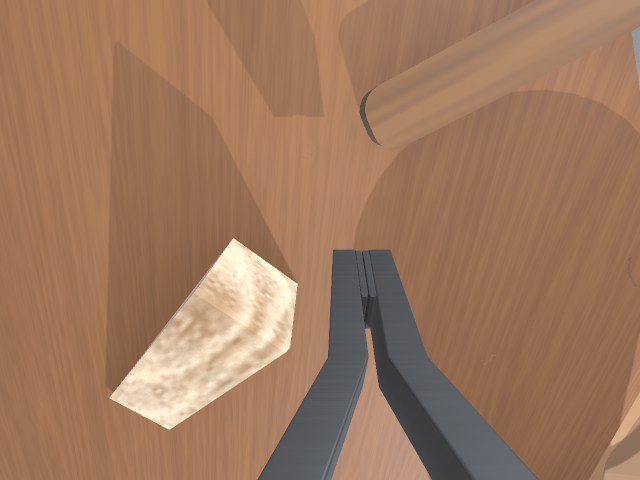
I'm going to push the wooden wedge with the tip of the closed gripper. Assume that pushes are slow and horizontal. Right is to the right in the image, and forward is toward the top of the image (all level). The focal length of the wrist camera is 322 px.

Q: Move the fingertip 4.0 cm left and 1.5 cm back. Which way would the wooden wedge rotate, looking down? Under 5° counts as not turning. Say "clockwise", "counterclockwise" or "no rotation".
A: counterclockwise

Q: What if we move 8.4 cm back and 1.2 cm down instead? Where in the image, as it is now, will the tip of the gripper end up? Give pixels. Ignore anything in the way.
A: [346, 447]
